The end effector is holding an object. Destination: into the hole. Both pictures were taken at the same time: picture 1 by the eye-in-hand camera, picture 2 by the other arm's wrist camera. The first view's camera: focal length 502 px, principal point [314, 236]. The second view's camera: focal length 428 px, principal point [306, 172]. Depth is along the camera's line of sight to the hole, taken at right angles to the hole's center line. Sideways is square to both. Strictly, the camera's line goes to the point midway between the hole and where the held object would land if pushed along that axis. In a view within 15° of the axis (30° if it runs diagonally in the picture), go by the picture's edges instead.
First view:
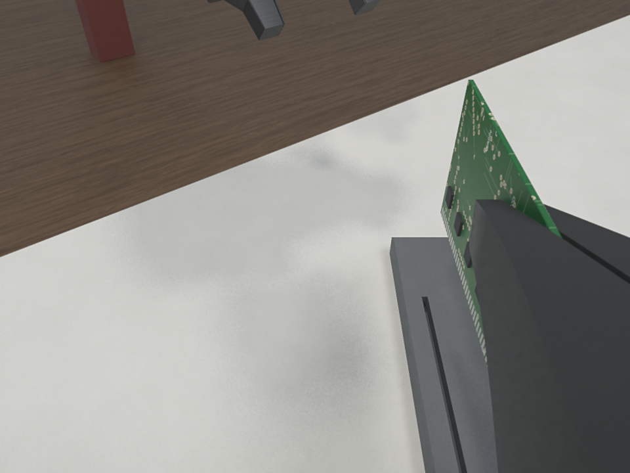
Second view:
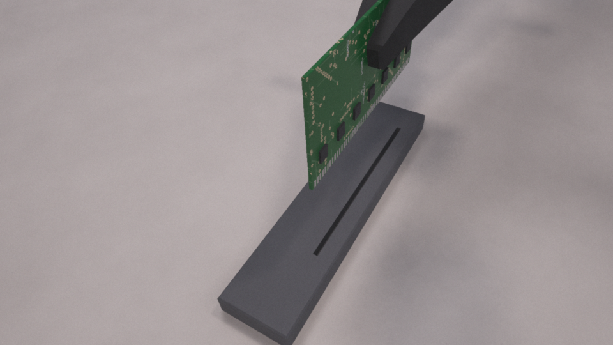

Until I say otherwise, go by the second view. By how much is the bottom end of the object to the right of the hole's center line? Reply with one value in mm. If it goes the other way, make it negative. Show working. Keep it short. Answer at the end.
Bottom at [366, 116], hole at [362, 183]
Gap along the axis ≈ 45.2 mm
Pushed straight in, it lands at [362, 183]
Its miss has a component of 0.3 px left
Scale that way ≈ 1.92 px/mm
Offset = 0.3 / 1.92 = 0.2 mm
Answer: -0.2

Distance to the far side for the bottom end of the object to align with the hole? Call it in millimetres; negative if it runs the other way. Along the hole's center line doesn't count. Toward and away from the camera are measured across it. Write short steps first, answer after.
The second view: bottom at [366, 116], hole at [362, 183]
The first view: bottom at [475, 318], hole at [448, 403]
Let g be the gap along the axis, d the offset away from the second view's camera, and s the offset to the right in the second view
s ≈ -0.1 mm
In the second view it looks 30.0 mm out along the axis: 0.67 g + 0.74 d = 30.0
In the first view it looks 25.1 mm out along the axis: 0.55 g - 0.55 d - 0.63 s = 25.1
Solving: g = 45.2 mm, d = -0.4 mm
Answer: 0.4

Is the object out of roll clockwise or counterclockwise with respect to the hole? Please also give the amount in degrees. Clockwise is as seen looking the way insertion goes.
0°
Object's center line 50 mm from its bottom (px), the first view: [521, 174]
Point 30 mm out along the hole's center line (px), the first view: [465, 351]
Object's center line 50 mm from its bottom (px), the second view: [373, 8]
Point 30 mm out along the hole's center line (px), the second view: [365, 141]
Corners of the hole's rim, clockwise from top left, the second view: [395, 128], [399, 130], [319, 253], [314, 250]
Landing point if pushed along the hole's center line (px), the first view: [447, 402]
